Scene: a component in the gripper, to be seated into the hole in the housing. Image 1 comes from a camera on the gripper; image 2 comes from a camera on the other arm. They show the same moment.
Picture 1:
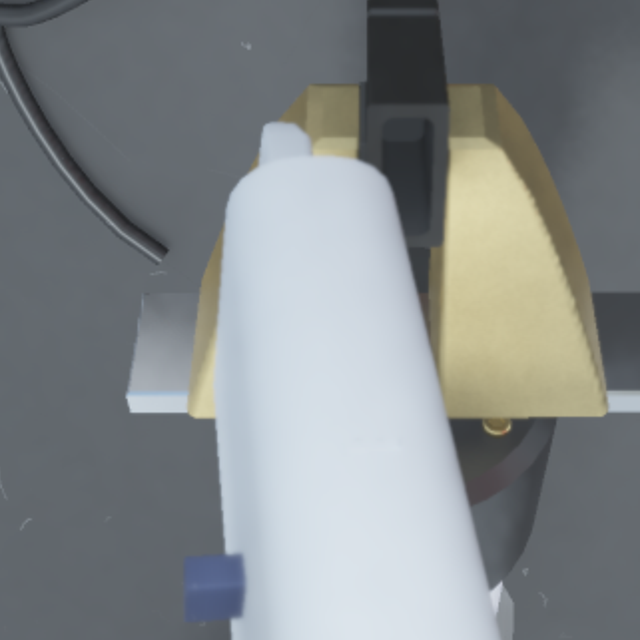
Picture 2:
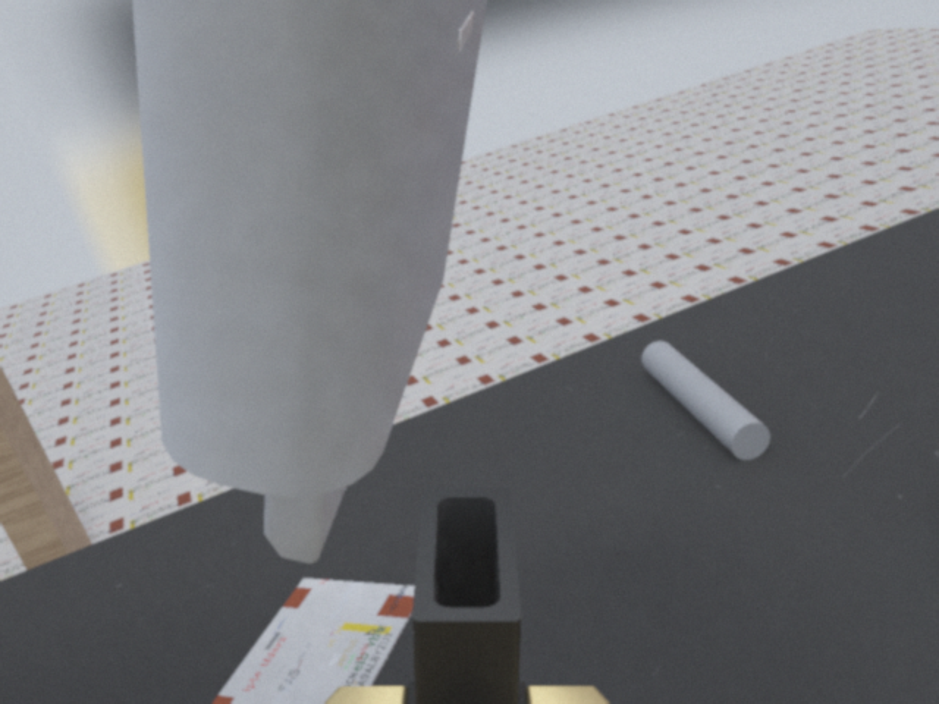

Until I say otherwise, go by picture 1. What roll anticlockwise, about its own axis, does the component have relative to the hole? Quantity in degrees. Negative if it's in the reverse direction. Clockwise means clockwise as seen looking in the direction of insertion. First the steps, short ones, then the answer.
Across its tip, its midline runs from (260, 161) to (293, 161)
Matched to the hole, that would run from (260, 163) to (293, 160)
So it's rolled about 8° clockwise
So: -8
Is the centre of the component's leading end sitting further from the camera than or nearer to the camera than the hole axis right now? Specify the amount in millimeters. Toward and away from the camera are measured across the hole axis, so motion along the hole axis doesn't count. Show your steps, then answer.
Picture 1: tip at (276, 161), hole at (406, 178)
Picture 2: tip at (313, 517), hole at (466, 547)
Let g be the gap along the axis, d the offset away from picture 1's camera, and s the offset to the right in picture 1
s ≈ -16.1 mm
In picture 1 it looks -2.9 mm out along the axis: 0.55 g + 0.83 d + 0.08 s = -2.9
In picture 2 it looks 3.0 mm out along the axis: 0.79 g - 0.61 d - 0.03 s = 3.0
Solving: g = 1.1 mm, d = -2.7 mm
So: 2.7 mm nearer
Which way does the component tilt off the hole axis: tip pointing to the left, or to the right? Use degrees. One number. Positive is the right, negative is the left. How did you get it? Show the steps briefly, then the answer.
Tip at (276, 161)
50 mm back along its center line: (329, 520)
If it were straight, that would be at (240, 473)
The difference has a component of 87.4 px to the right
At about 11.18 px/mm, that's 87.4 / 11.18 = 7.8 mm
Its tail end leans asin(7.8 / 50) = 9° that way, so its tip points to the left
So: -9
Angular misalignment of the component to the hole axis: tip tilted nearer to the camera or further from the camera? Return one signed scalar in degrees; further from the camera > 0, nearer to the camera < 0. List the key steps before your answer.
If it were straight, the component would be seen about 33° from end-on
It's seen about 42° from end-on
Its tail end leans 42 - 33 = 9° further from the camera, so its tip points nearer to the camera
So: -9
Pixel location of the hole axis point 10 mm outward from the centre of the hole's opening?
(409, 226)
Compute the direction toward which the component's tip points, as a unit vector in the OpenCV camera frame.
[-0.15, -0.71, 0.69]
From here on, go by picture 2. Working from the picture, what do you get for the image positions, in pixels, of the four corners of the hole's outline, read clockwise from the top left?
(437, 497), (495, 497), (501, 607), (432, 607)
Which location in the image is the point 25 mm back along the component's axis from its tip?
(327, 315)
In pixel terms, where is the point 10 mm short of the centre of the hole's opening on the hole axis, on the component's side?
(466, 463)
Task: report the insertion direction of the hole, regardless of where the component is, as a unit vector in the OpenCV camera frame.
[0.00, 0.90, 0.43]
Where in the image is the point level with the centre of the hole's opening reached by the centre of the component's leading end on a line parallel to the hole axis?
(314, 527)
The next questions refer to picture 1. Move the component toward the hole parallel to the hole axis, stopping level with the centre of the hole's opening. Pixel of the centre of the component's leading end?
(277, 156)
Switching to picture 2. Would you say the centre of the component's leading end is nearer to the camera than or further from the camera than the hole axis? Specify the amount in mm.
5.1 mm further
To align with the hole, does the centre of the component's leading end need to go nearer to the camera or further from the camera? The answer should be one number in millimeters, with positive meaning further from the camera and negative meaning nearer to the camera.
-5.1
